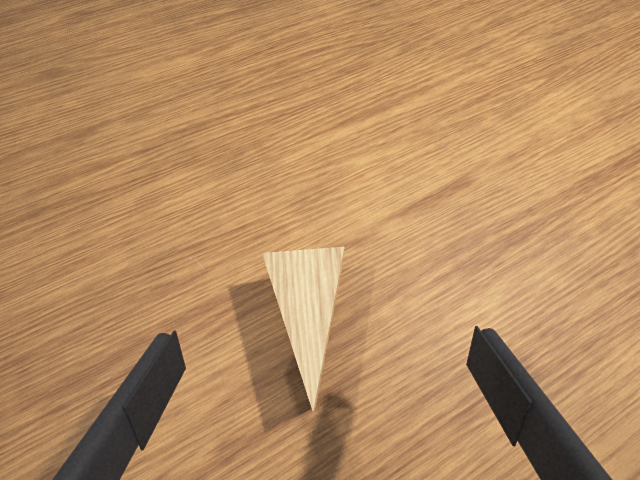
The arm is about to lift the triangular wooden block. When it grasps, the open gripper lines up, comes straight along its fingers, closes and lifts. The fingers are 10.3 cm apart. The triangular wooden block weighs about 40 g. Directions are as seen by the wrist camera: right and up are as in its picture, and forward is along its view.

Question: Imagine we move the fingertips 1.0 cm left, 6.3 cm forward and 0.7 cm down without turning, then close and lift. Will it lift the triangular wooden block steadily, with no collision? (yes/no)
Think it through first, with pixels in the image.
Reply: Open fingertips: (214, 321) and (396, 318)
Their height above the table: 1.4 cm
Way in: clear.
The fingers overlap it by 4.9 cm from their tips.
Width at the pads: 2.8 cm
Once gripped, the pads press on it about 15° from head-on.
Weight: about 40 g
Center of mass: (308, 305)
The pads can hold that.
Answer: yes
